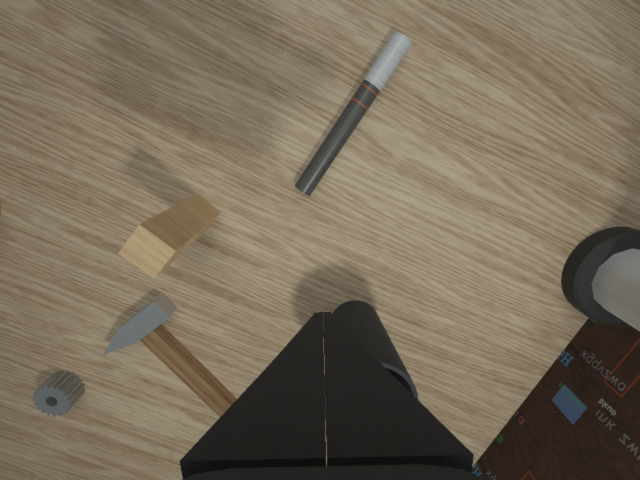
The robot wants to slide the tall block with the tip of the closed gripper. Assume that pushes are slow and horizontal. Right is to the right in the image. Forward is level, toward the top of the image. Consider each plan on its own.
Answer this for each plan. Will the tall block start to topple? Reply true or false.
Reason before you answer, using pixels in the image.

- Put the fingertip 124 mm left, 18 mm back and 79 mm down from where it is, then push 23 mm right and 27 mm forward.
Center of mass: [178, 229]
Path: [139, 284] to [169, 246]
The push is 88 mm up, and the edge of the base is 13 mm past the center of mass.
Tipping takes table friction over about 0.1, and most tables have more.
Answer: true

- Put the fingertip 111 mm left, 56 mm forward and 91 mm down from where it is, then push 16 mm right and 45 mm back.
Center of mass: [178, 229]
Path: [152, 172] to [184, 237]
The push is 76 mm up, and the edge of the base is 14 mm past the center of mass.
Tipping takes table friction over about 0.2, and most tables have more.
Answer: true
